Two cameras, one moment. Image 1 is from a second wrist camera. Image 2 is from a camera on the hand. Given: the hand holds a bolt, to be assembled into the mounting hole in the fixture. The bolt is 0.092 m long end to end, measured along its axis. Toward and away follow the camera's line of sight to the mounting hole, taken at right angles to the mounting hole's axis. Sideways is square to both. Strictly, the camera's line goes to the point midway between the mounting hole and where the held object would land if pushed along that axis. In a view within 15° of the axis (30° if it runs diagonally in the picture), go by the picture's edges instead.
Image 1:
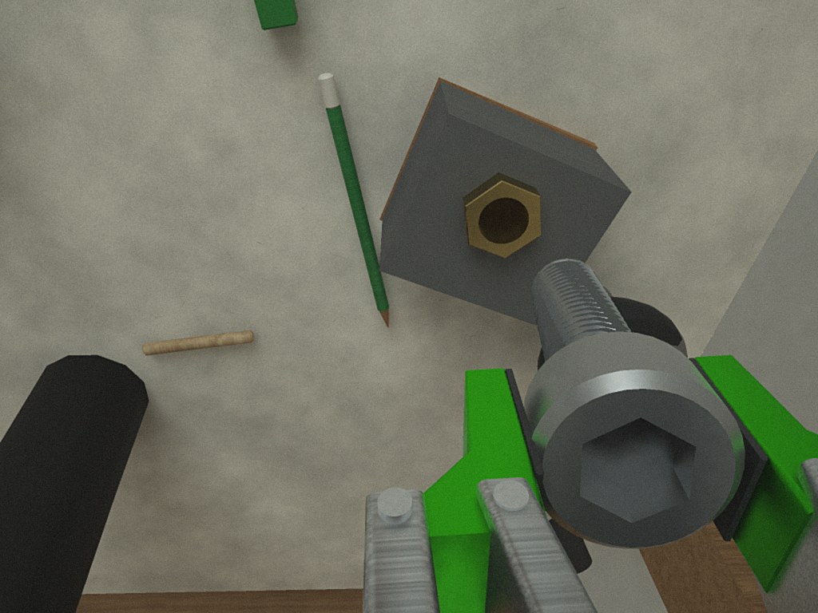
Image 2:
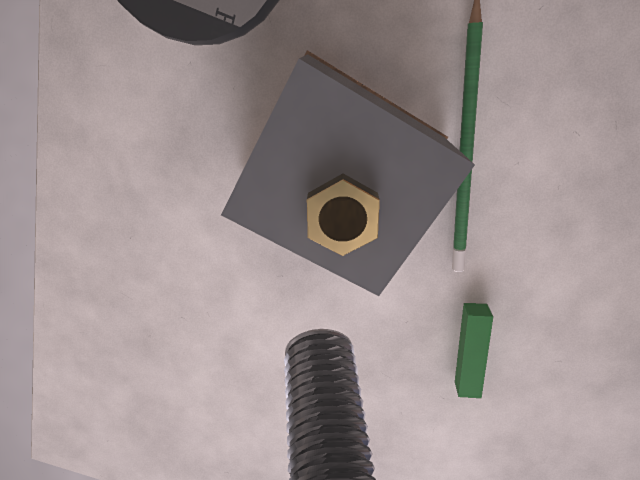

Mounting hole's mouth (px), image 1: (503, 221)
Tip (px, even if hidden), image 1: (564, 289)
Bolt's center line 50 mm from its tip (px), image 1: (591, 356)
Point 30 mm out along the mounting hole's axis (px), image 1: (516, 256)
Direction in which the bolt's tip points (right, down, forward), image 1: [0.13, -0.33, 0.94]
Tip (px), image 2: (318, 349)
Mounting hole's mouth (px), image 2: (342, 219)
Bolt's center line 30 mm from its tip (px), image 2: (329, 456)
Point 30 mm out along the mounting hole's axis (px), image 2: (343, 250)
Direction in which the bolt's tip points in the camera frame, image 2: [-0.09, -0.64, 0.76]
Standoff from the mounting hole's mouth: 72 mm
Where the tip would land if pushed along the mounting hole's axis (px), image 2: (325, 242)
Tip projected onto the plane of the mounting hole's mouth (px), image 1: (521, 194)
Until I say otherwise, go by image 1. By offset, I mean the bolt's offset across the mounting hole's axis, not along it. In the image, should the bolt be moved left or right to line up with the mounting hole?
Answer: Left
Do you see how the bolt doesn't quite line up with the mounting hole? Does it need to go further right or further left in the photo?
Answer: It needs to go further left.
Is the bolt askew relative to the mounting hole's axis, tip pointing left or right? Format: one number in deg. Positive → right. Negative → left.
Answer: 2
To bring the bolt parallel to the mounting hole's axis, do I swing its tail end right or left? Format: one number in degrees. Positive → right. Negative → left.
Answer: 2
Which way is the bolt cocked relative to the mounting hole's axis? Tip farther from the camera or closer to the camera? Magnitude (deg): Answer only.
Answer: Farther, 17°
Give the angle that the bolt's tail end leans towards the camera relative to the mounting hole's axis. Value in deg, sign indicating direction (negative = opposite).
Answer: 17
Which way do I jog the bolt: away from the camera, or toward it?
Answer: away
